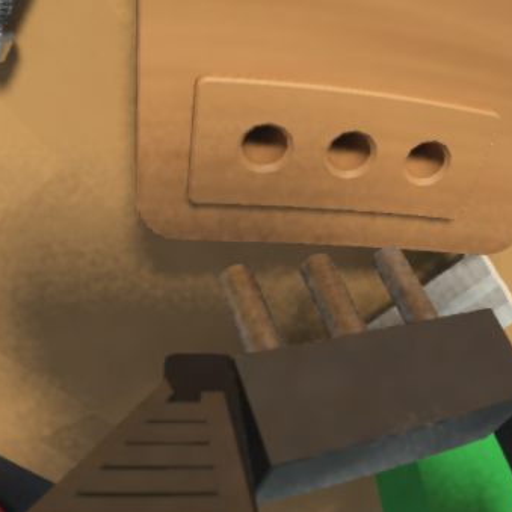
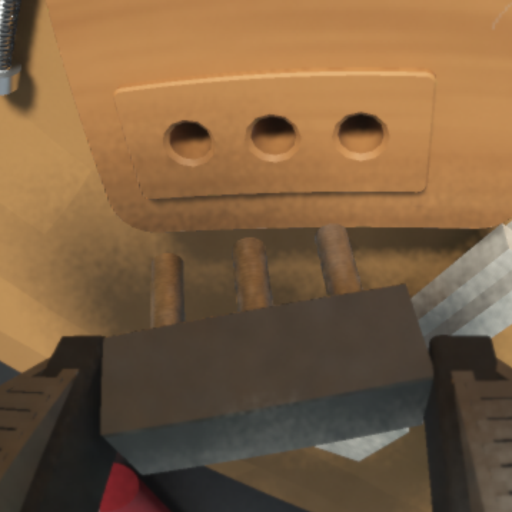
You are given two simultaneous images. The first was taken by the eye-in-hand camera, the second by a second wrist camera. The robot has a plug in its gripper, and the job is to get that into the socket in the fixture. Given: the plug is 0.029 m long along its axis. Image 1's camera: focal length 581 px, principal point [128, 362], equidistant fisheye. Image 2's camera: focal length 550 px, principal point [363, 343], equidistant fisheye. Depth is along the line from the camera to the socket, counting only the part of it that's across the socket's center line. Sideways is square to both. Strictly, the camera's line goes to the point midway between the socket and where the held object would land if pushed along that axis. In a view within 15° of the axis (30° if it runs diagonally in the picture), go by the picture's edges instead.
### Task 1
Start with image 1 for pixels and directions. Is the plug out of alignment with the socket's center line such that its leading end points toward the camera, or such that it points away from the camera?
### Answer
toward
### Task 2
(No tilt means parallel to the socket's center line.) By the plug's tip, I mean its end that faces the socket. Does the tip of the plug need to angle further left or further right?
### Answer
Further right
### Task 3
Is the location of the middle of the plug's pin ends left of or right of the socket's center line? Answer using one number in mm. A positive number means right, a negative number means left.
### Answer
-11
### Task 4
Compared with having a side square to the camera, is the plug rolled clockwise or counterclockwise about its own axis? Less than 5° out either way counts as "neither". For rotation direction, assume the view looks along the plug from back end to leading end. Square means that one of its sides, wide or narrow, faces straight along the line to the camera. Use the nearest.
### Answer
clockwise
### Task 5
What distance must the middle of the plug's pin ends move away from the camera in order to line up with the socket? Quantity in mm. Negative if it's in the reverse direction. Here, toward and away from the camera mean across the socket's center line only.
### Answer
-9
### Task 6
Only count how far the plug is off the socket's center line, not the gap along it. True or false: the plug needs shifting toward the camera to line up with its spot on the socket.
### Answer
True
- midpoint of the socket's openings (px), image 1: [350, 155]
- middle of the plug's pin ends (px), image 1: [315, 264]
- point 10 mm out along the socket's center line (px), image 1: [373, 198]
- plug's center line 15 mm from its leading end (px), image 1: [359, 354]
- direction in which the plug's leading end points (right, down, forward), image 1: [-0.21, -0.83, 0.51]
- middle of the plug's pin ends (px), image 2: [248, 248]
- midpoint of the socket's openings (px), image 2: [272, 138]
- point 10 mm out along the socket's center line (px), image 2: [262, 180]
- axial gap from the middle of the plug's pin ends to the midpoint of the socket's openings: 8 mm
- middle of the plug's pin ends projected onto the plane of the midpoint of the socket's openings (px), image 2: [255, 215]
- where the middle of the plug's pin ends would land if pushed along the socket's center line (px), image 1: [303, 230]
